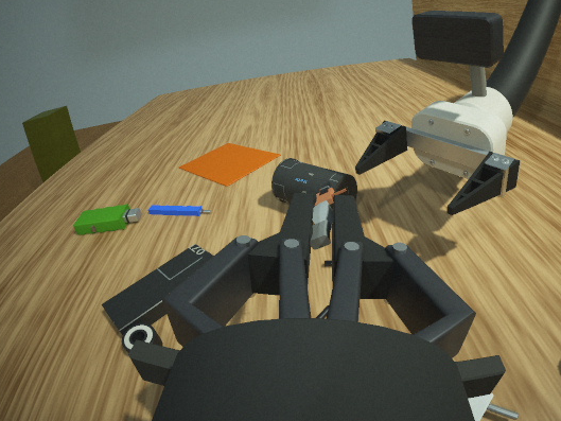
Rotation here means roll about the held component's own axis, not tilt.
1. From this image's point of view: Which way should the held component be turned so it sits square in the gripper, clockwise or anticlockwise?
clockwise
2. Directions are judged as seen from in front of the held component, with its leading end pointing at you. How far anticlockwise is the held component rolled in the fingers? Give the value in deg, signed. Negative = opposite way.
-30
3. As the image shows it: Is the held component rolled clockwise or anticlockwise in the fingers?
anticlockwise
